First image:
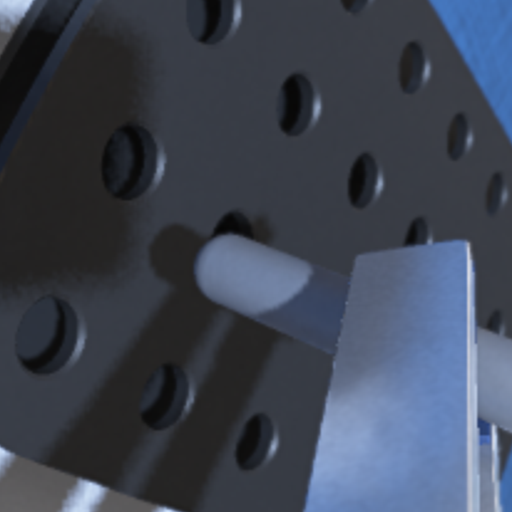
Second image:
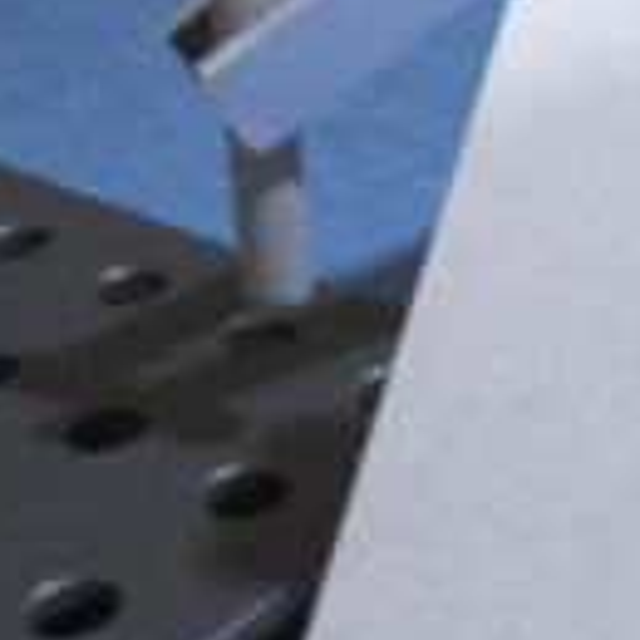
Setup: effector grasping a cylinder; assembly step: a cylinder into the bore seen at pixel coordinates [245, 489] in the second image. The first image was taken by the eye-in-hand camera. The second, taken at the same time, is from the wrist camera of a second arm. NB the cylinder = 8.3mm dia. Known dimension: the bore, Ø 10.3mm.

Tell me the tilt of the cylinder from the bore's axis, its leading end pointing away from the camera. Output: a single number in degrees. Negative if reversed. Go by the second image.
-6

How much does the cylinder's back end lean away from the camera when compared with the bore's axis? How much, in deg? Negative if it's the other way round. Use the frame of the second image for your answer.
6

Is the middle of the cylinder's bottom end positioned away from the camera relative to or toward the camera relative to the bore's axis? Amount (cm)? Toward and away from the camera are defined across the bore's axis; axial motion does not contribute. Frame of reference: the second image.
away, 0.70 cm

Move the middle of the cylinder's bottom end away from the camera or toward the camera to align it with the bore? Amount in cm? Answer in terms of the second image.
toward, 0.70 cm

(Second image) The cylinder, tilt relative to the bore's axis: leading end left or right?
left

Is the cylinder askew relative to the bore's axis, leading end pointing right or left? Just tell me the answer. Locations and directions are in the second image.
left

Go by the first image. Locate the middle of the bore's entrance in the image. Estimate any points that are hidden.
[133, 163]

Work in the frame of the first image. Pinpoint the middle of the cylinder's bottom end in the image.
[205, 259]

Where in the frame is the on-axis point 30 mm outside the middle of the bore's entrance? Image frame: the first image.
[311, 190]

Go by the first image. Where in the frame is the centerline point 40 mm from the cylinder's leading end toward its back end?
[499, 380]

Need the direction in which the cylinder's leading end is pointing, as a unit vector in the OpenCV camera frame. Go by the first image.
[-0.82, -0.31, 0.49]

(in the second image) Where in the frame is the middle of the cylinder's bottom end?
[281, 312]

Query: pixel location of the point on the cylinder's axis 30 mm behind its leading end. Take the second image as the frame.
[255, 67]

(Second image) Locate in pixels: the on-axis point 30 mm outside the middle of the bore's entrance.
[199, 270]

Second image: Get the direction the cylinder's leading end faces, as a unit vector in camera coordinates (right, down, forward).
[0.01, 0.91, 0.42]

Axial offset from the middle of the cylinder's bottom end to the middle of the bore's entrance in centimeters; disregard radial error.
1.88 cm

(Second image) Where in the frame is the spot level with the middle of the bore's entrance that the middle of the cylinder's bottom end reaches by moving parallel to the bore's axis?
[306, 444]

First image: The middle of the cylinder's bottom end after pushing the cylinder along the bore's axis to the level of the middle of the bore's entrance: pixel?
[102, 235]
